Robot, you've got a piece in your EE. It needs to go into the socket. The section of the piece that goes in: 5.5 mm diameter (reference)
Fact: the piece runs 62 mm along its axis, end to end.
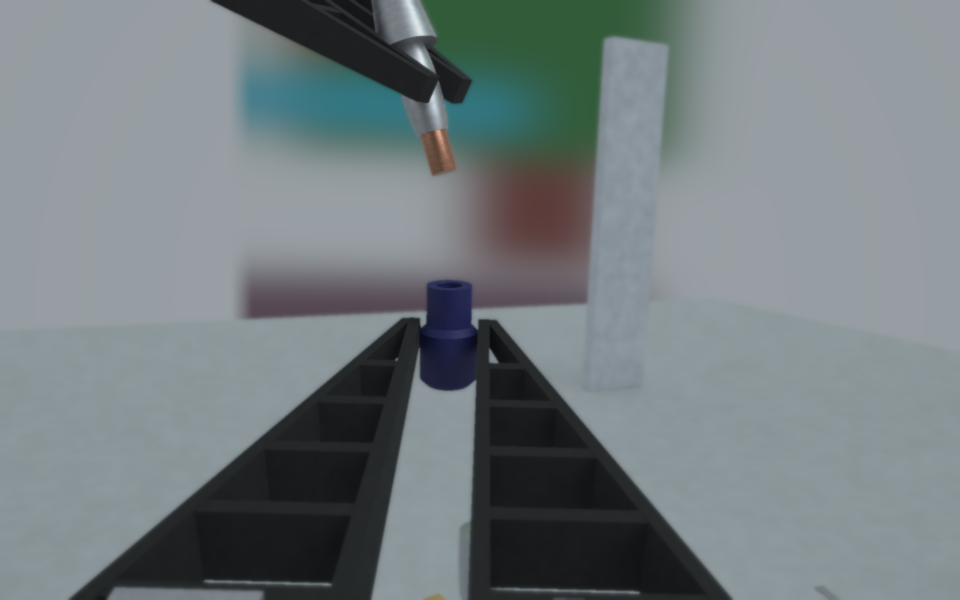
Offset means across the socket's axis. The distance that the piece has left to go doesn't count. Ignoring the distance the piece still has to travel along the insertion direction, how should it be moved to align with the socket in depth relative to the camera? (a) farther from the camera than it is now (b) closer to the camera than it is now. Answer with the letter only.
a
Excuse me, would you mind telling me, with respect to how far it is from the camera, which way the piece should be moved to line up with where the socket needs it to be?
Farther from the camera
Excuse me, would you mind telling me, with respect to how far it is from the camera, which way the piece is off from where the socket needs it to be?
Too near the camera
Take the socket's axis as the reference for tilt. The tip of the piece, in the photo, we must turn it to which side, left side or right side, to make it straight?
left
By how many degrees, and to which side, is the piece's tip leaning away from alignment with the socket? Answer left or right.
17 degrees, right
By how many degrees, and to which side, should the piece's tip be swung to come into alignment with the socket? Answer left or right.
17 degrees, left
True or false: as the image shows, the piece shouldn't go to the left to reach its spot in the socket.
True
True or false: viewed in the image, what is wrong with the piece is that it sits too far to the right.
False
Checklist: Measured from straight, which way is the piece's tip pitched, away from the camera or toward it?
The tip is pitched 12° toward the camera.
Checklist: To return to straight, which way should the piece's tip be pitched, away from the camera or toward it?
The tip should be pitched 12° away from the camera.
